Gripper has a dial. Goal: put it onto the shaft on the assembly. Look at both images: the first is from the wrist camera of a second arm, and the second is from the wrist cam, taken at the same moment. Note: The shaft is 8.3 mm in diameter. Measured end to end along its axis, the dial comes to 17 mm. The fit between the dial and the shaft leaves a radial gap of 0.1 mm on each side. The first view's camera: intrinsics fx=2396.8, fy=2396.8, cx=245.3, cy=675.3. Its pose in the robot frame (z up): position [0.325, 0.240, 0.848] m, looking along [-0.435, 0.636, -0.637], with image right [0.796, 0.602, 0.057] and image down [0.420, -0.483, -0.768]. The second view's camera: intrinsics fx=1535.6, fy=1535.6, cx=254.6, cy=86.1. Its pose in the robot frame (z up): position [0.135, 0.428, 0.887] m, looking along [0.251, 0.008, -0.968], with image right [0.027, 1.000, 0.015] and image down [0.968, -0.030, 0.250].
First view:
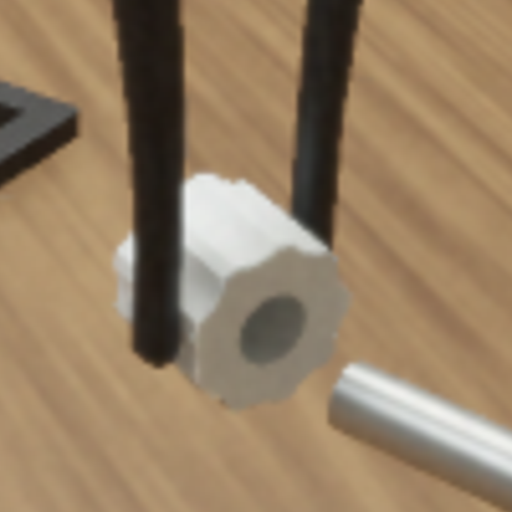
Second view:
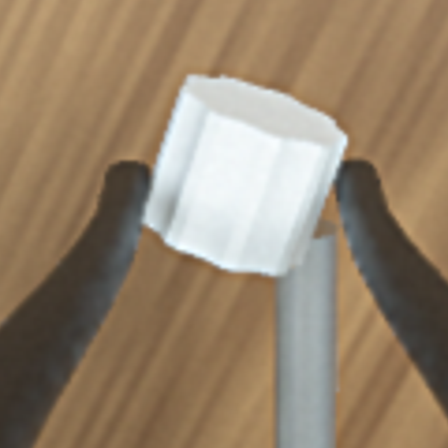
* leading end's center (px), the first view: [272, 330]
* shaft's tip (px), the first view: [349, 395]
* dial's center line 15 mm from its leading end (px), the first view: [199, 266]
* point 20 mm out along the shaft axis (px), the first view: [213, 331]
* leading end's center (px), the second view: [220, 236]
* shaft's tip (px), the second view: [306, 227]
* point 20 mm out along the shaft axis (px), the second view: [307, 78]
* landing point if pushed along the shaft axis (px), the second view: [220, 262]
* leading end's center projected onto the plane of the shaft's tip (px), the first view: [297, 341]

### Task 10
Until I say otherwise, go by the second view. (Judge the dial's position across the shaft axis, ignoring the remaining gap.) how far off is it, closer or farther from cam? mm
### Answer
closer, 12.4 mm

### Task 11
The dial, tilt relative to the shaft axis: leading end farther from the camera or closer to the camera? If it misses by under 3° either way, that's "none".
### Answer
none

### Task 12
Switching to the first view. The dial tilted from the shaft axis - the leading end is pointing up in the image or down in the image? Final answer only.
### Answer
down

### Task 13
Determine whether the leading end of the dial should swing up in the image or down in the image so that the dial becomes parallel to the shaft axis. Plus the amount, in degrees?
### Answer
up, 12°

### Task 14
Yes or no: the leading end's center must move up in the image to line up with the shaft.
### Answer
no

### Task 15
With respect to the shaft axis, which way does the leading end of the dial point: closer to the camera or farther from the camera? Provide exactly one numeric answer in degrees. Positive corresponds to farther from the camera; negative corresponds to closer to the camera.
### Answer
-15

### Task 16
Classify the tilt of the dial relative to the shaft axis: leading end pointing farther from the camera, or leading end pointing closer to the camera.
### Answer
closer
